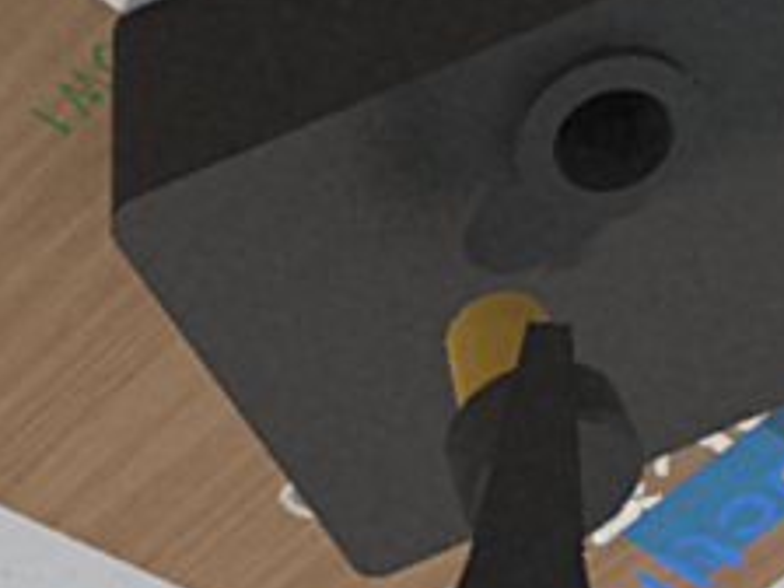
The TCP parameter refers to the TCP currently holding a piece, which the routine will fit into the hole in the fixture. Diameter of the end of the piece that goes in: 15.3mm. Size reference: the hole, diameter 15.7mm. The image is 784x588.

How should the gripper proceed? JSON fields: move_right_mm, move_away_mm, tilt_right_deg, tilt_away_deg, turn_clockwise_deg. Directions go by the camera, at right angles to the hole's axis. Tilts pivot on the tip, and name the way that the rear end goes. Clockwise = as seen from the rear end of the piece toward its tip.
{"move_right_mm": 21.9, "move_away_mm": -15.5, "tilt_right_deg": -3, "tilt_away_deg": 1, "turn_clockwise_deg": 0}
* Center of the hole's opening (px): (614, 141)
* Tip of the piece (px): (497, 333)
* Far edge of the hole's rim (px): (628, 187)
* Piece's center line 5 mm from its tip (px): (507, 359)
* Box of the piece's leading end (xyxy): [447, 292, 547, 373]
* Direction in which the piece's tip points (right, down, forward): [-0.30, -0.52, 0.80]
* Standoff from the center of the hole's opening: 0.0087 m
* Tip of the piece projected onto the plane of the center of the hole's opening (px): (484, 289)
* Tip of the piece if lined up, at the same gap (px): (632, 182)
